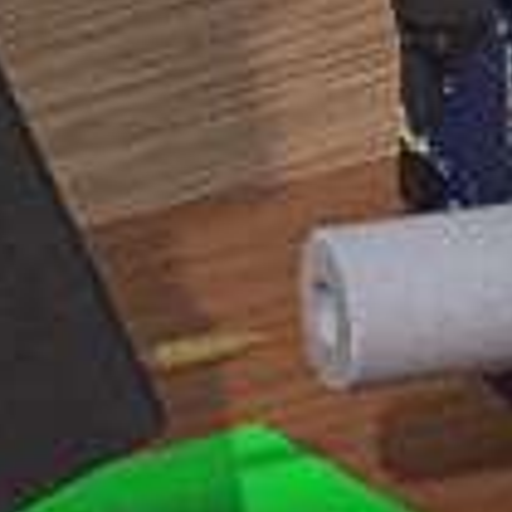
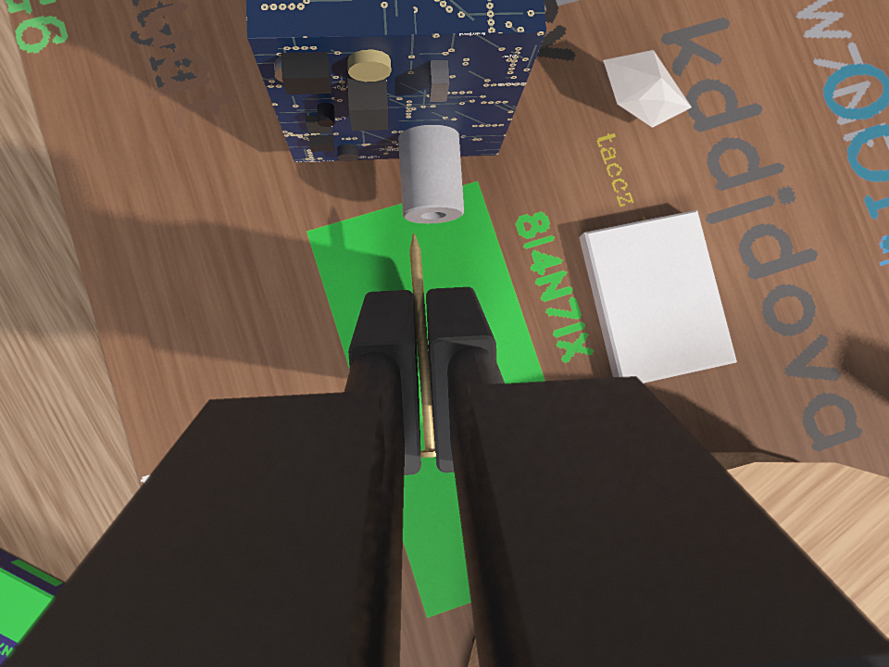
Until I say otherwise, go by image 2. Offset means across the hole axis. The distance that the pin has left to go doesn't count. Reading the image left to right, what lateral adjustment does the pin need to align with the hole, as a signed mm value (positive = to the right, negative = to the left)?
+4 mm
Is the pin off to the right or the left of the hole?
It's off to the left.
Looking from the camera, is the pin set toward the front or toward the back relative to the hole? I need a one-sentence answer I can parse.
It is set toward the back.
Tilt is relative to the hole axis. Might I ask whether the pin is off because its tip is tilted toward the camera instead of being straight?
Yes
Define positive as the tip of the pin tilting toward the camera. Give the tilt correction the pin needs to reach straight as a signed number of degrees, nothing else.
-3
